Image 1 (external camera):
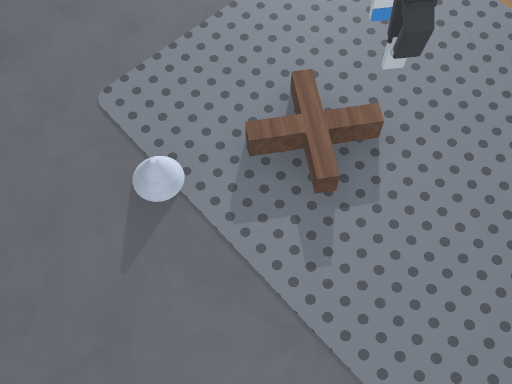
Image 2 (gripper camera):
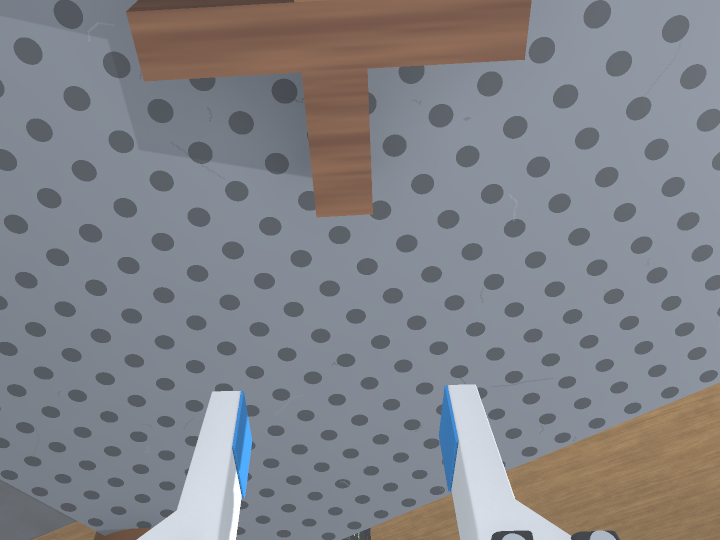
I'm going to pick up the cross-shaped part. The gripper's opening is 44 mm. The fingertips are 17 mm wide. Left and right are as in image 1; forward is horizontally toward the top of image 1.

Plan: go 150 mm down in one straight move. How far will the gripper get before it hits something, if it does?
About 143 mm
